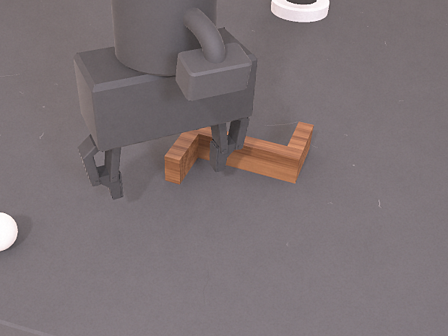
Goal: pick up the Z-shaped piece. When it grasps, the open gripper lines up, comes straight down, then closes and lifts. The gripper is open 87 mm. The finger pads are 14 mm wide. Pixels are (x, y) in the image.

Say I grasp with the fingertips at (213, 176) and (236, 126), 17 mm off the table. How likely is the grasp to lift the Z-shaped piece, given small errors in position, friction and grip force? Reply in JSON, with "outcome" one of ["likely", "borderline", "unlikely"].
{"outcome": "likely"}
